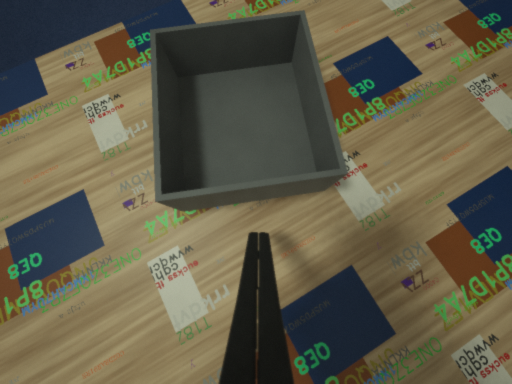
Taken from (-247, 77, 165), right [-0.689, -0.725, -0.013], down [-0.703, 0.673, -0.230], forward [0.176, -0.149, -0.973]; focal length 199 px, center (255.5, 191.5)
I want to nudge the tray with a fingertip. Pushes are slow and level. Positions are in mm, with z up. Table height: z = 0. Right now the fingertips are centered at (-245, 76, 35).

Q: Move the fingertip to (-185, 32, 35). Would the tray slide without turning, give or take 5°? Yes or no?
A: Yes

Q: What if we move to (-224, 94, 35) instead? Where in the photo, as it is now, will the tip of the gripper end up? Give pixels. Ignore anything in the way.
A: (214, 230)

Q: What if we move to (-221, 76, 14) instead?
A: (236, 212)

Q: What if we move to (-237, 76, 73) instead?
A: (245, 220)

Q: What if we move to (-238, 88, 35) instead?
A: (236, 241)
